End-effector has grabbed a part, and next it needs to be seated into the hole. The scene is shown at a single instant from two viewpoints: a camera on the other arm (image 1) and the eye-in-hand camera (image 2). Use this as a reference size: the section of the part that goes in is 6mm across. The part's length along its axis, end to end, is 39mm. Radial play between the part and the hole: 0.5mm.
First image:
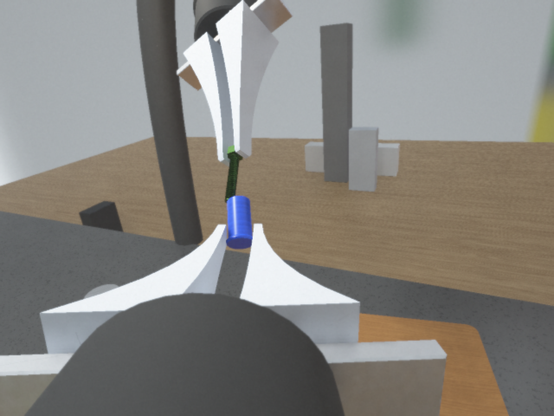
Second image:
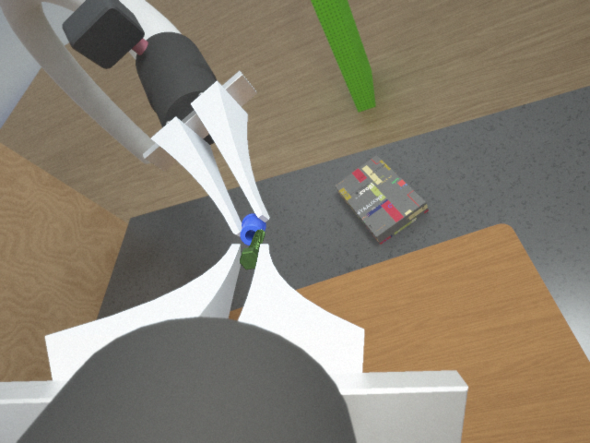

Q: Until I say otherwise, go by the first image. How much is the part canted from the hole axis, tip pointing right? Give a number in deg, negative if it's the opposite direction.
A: -8

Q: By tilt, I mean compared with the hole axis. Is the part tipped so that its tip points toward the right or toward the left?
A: Its tip points toward the left.

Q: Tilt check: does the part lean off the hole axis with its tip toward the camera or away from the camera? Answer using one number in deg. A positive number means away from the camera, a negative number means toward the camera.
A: 0

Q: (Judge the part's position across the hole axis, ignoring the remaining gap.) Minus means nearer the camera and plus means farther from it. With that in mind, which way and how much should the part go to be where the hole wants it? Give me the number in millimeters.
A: -3 mm

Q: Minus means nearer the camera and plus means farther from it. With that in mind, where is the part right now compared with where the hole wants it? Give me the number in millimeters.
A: +3 mm
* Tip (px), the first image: [229, 201]
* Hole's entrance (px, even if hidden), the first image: [238, 201]
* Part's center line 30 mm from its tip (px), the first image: [234, 160]
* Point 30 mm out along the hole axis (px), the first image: [236, 159]
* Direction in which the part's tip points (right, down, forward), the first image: [-0.03, 0.86, -0.51]
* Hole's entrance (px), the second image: [251, 235]
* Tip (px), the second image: [260, 233]
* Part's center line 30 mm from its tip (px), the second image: [252, 253]
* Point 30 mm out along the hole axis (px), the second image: [246, 250]
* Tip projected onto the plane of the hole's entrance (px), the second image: [260, 233]
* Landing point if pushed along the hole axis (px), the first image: [229, 204]

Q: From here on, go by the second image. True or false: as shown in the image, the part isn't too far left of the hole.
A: True

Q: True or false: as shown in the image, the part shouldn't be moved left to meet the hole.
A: False
